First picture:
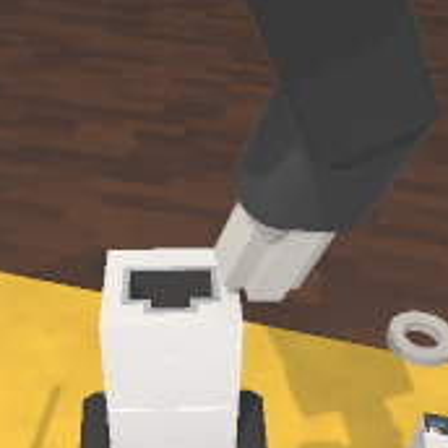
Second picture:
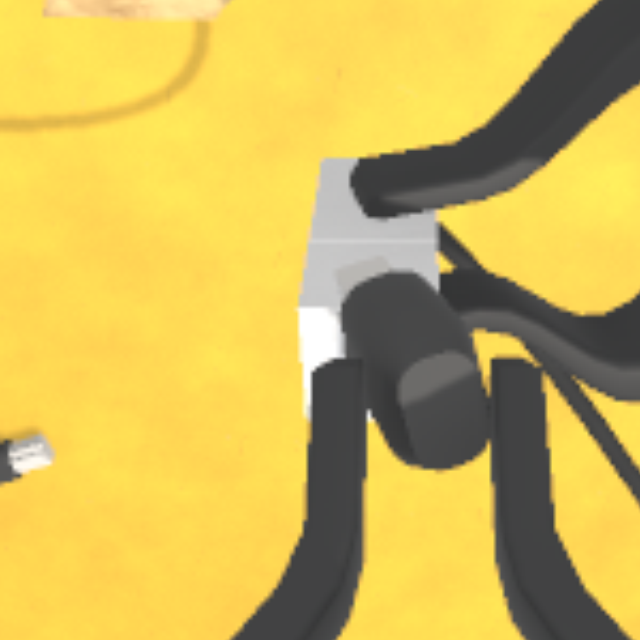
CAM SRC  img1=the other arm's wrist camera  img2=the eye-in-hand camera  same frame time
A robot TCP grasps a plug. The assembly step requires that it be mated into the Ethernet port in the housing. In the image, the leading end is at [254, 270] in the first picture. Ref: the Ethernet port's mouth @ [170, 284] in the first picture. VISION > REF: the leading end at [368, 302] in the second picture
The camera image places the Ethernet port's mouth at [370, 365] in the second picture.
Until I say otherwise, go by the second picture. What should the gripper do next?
Tilt the plug's rear end 13.8° left and 17.9° to the far side, pivoting on its leading end. Twist it 11.4° clockwise, as seen from its rear end. Shift the plug 0.8 mm right and 12.2 mm to the far side. Then guide it straight in.
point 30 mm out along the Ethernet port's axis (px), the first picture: [166, 84]
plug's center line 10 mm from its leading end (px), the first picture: [281, 224]
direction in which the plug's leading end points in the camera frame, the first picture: [-0.26, 0.60, 0.76]
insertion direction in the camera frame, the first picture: [0.02, 0.81, 0.59]
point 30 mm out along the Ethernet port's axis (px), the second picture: [361, 531]
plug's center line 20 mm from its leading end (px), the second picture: [406, 356]
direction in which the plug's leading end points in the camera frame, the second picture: [-0.23, -0.20, 0.95]
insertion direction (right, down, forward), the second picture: [0.03, -0.48, 0.88]
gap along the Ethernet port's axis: 2.3 mm
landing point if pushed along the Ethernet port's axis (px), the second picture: [369, 292]
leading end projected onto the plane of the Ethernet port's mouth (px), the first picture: [253, 283]
